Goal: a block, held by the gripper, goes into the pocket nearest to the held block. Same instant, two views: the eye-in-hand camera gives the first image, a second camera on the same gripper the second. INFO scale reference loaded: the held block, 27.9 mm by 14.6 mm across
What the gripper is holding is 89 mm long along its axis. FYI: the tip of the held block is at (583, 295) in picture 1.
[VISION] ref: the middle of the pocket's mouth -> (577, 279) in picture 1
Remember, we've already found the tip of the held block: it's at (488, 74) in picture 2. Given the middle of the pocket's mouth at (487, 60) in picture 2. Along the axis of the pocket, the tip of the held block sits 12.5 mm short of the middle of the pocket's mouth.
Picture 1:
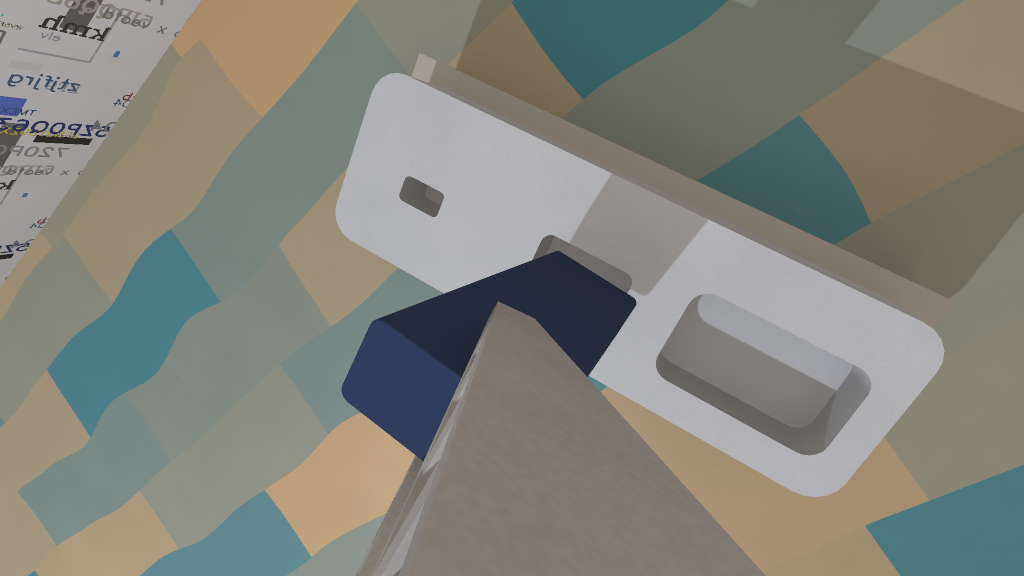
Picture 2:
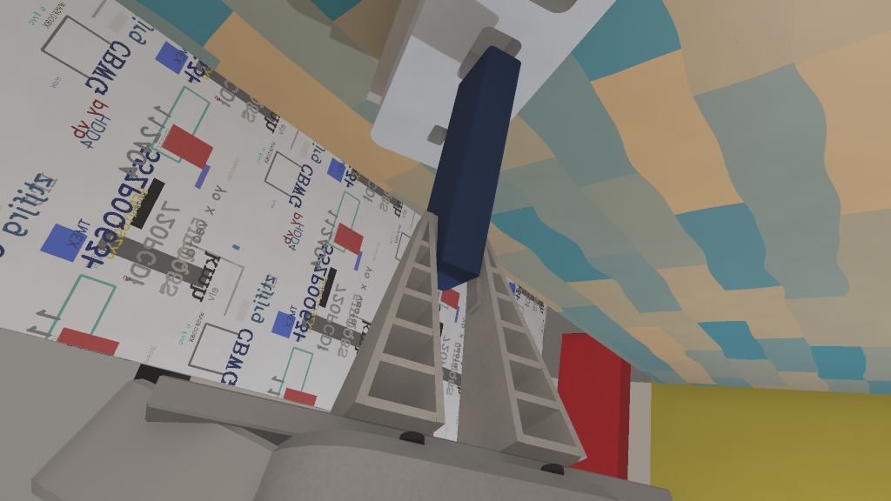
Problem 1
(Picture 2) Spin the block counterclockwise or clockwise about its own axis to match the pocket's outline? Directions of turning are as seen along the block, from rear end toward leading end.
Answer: counterclockwise
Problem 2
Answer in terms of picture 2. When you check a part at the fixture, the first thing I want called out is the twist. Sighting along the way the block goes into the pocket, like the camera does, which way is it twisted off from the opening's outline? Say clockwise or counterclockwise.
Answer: clockwise
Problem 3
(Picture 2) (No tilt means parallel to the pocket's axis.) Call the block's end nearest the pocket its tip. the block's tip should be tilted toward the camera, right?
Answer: no
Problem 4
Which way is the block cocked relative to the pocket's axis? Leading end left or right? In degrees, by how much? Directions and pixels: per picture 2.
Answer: 1° right
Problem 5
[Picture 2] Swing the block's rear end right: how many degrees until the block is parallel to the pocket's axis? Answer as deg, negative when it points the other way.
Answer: 1
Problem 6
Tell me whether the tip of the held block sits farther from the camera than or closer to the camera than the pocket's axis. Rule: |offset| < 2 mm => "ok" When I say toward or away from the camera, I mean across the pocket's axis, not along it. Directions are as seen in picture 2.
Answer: closer
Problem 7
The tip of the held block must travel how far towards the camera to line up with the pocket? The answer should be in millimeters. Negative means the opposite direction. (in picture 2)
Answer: -5
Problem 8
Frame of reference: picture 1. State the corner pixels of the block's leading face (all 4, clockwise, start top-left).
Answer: (555, 248), (639, 300), (611, 342), (531, 289)
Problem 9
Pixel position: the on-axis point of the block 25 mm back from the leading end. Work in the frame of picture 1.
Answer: (560, 313)
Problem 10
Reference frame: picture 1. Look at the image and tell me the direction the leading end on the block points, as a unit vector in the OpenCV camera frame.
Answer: [0.36, -0.18, 0.92]
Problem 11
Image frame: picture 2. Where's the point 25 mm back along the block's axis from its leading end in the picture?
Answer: (477, 124)
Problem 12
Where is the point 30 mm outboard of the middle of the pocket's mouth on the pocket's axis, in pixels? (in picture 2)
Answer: (476, 115)
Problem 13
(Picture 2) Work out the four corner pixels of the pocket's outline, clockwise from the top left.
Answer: (485, 23), (524, 43), (489, 92), (454, 75)
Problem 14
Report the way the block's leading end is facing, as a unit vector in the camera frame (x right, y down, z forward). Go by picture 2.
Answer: [0.21, -0.91, 0.36]
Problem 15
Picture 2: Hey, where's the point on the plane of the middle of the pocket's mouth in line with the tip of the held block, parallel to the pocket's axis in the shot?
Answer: (493, 52)
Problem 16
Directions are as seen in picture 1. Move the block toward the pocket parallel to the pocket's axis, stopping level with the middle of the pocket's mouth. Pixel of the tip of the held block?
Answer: (591, 286)
